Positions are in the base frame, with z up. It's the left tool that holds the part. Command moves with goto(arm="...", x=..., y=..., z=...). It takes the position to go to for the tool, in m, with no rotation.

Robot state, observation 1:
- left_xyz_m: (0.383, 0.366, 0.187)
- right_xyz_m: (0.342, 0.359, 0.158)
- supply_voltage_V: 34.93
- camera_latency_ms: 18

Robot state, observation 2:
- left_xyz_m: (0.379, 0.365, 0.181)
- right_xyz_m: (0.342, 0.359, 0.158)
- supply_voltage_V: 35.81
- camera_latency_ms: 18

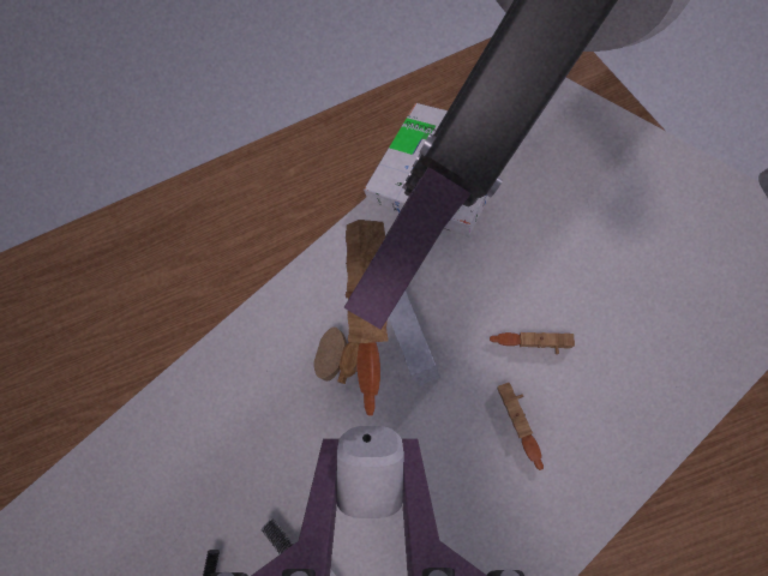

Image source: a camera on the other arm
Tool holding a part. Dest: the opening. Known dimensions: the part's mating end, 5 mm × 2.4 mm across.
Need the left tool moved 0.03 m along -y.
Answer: goto(arm="left", x=0.379, y=0.335, z=0.181)

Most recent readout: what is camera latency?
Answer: 18 ms
